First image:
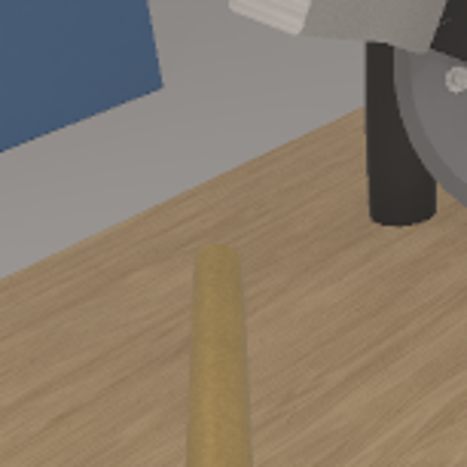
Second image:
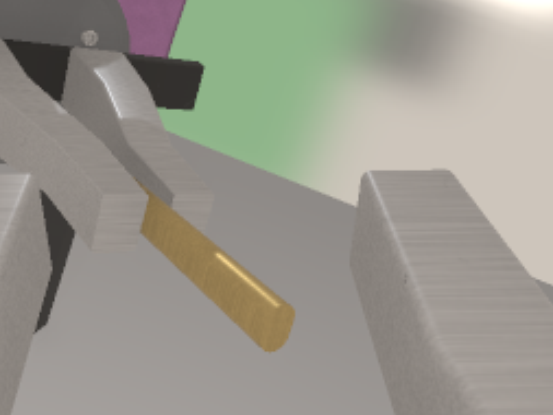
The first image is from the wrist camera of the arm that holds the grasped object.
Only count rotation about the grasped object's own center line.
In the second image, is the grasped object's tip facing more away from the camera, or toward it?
Toward
